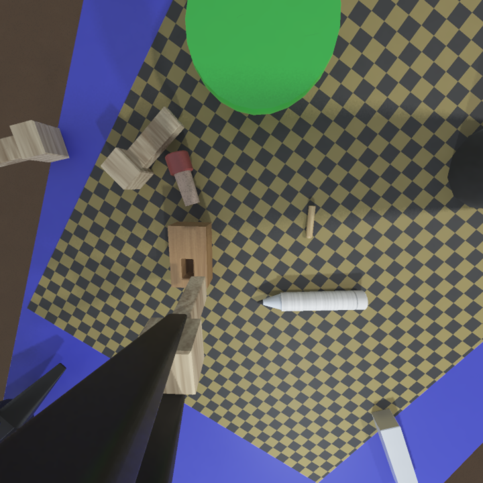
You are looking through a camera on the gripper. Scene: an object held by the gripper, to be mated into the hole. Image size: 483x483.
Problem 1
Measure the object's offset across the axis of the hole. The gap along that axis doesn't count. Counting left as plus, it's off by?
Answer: -20.3 mm

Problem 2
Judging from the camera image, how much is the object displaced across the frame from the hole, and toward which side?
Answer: 20.3 mm toward the right

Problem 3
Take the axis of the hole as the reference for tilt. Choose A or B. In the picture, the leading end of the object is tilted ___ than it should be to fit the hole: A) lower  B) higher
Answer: B

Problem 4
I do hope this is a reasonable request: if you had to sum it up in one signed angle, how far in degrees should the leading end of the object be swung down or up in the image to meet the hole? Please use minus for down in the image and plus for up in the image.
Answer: -7°

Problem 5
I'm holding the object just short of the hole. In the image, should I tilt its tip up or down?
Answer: Down
